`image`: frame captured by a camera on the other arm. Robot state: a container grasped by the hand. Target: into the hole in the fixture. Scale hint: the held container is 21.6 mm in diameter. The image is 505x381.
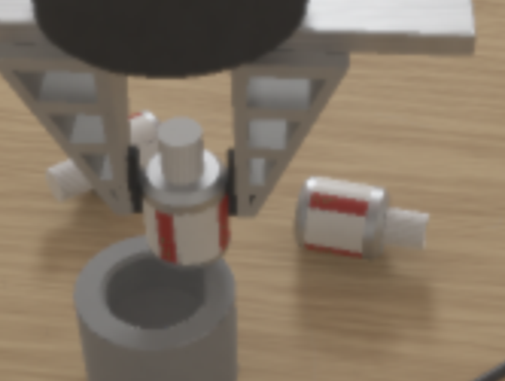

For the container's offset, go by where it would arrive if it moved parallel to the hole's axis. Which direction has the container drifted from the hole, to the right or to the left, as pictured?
It has drifted to the right.

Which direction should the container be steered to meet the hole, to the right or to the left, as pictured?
It should be steered to the left.

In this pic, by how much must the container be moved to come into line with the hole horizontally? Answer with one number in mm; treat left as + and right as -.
+9.9 mm

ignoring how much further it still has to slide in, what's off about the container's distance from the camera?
it's too far

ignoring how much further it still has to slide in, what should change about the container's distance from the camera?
make it closer

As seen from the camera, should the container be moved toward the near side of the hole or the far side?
near
